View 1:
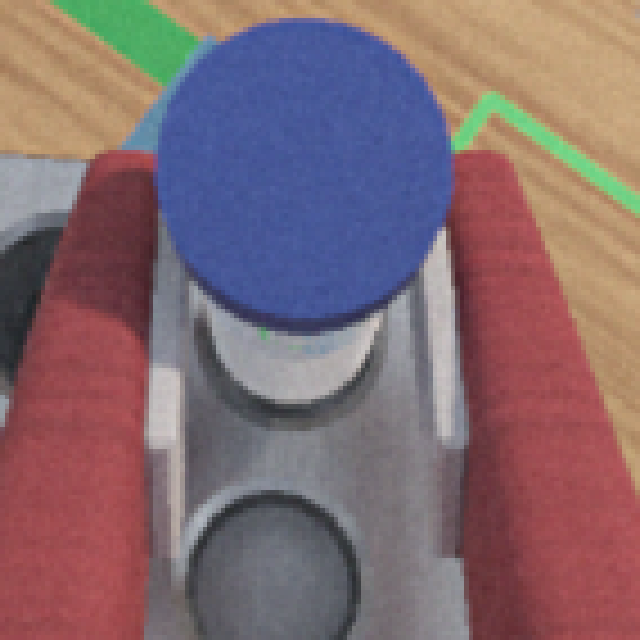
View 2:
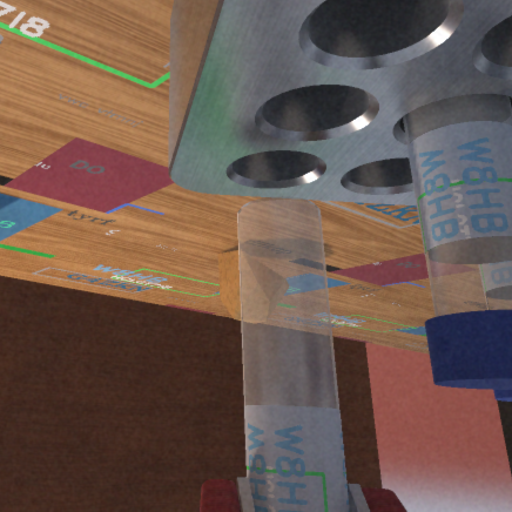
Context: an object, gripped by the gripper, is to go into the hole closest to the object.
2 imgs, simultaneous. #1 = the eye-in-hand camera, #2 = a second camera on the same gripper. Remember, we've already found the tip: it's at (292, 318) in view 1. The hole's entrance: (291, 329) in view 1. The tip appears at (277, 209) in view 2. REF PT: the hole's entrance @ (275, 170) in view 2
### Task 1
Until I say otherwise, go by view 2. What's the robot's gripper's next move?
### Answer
It's lined up and straight, so slide it straight in.
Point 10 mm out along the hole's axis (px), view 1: (292, 316)
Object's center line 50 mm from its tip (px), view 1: (298, 233)
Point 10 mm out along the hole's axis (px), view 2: (278, 215)
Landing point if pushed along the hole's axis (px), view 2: (275, 170)
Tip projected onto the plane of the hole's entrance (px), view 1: (291, 329)
